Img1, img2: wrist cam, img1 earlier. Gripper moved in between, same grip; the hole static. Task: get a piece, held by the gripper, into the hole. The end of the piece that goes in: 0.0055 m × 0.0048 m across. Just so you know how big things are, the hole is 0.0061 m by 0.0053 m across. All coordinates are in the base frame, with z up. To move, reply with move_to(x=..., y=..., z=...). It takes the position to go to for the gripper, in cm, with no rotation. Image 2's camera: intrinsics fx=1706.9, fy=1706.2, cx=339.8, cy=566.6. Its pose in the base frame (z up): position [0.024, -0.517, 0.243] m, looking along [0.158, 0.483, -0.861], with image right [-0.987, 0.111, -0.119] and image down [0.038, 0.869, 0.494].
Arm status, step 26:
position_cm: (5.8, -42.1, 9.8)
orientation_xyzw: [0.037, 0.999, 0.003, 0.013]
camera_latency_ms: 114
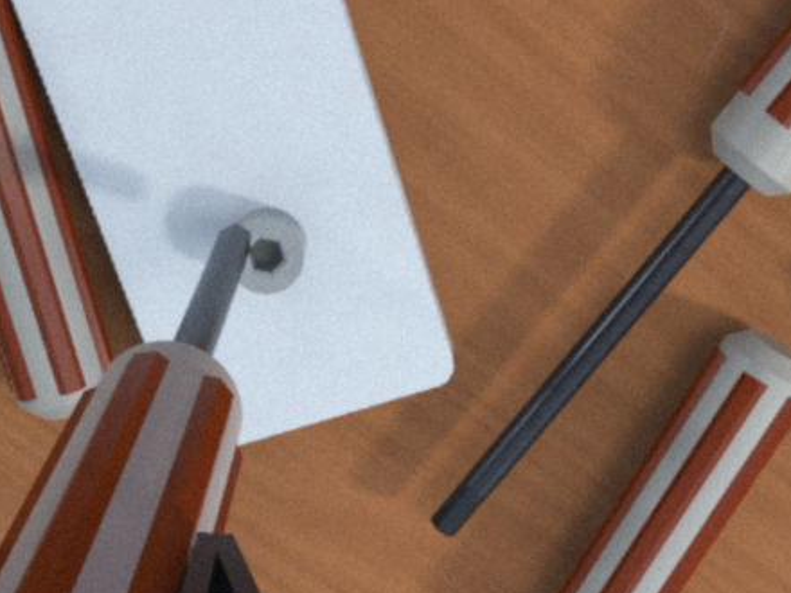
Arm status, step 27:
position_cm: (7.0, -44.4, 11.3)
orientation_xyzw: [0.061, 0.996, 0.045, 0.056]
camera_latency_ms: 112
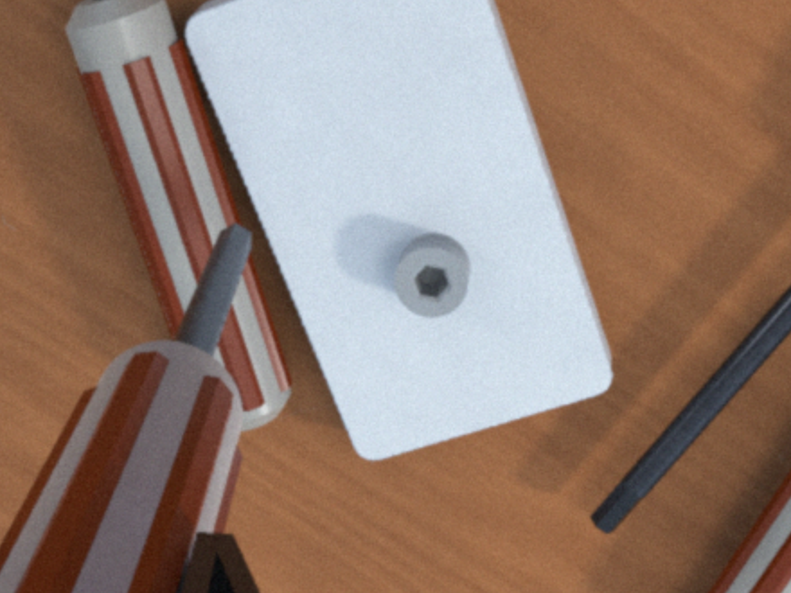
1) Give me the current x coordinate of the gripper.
7.0
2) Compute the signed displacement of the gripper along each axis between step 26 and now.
(1.2, -2.3, 1.5)
